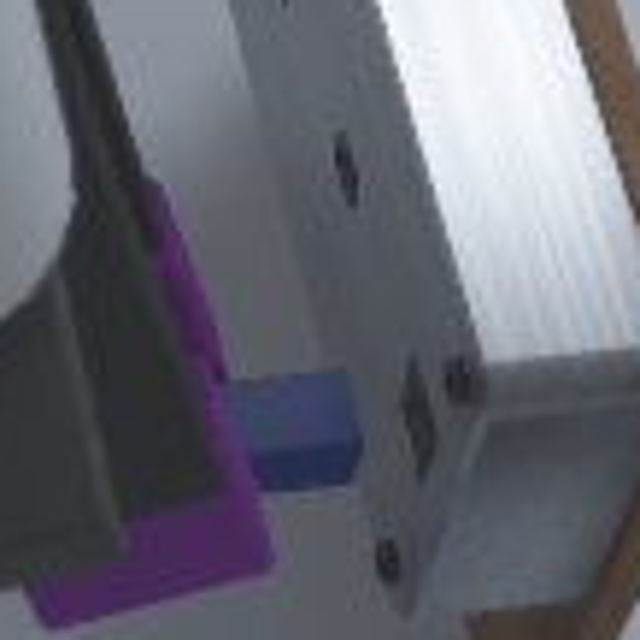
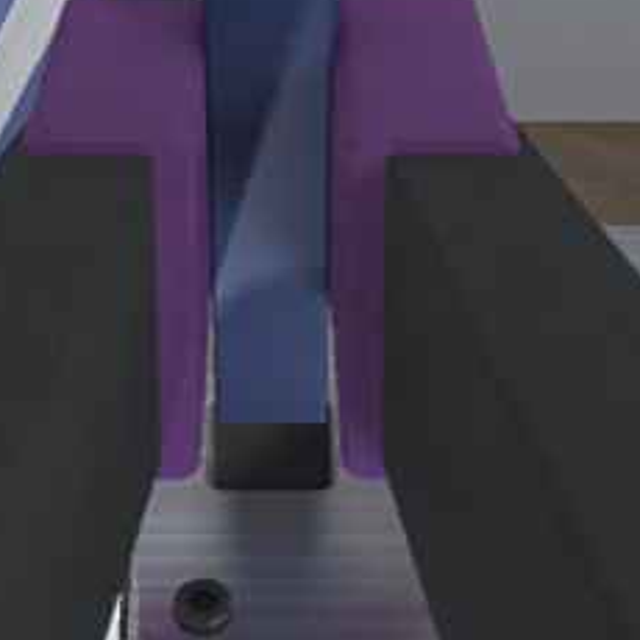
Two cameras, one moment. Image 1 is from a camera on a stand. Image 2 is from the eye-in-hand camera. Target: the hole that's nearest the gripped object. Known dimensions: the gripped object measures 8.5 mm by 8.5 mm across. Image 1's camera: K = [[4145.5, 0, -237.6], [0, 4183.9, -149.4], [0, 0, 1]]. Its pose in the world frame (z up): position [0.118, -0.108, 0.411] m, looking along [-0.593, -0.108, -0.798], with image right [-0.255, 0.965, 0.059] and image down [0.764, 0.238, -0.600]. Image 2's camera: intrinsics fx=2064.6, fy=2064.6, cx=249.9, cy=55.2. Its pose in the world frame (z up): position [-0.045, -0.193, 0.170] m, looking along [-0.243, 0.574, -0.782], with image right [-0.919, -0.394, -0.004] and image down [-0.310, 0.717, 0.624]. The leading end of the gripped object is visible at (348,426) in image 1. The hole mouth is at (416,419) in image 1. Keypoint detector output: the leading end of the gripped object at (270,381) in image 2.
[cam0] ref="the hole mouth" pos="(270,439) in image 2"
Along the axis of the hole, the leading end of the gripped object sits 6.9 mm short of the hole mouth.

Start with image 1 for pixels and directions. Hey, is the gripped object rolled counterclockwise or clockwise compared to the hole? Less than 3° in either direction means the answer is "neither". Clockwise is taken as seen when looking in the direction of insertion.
neither
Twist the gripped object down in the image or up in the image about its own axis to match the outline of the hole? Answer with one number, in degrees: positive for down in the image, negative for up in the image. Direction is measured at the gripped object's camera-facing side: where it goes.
0
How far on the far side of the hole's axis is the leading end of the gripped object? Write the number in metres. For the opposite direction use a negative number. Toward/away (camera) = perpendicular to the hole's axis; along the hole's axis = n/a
-0.0001
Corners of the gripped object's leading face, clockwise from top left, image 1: (345,366), (366,444), (351,487), (330,409)
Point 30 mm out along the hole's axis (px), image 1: (115,454)
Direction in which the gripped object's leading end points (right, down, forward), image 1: [0.99, -0.09, 0.14]
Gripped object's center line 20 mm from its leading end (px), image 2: (269,188)
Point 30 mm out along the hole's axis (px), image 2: (269,154)
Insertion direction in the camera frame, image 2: [0.01, 0.78, 0.62]
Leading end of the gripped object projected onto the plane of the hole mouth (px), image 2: (271,440)
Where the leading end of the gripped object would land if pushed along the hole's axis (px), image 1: (416,418)
